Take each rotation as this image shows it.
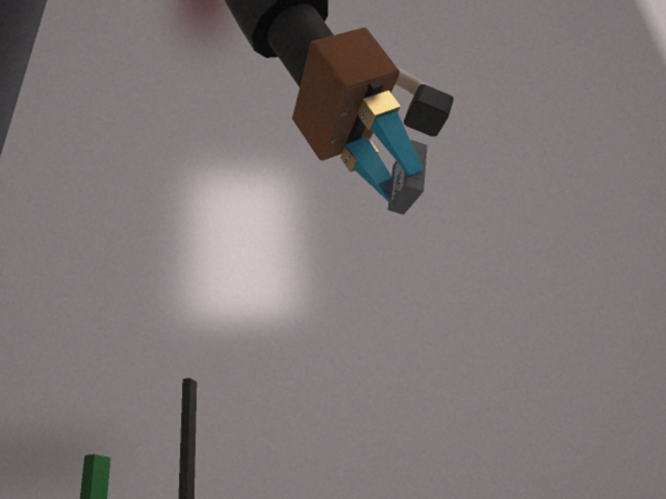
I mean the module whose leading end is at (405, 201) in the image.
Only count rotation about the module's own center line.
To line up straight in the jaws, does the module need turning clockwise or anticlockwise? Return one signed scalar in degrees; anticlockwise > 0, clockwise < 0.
5
